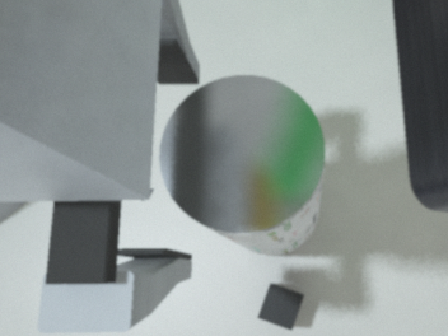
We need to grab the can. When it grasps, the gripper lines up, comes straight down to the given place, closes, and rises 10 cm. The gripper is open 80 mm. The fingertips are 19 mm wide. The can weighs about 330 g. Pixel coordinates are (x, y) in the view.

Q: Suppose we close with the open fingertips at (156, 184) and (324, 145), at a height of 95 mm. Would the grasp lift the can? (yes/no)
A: yes
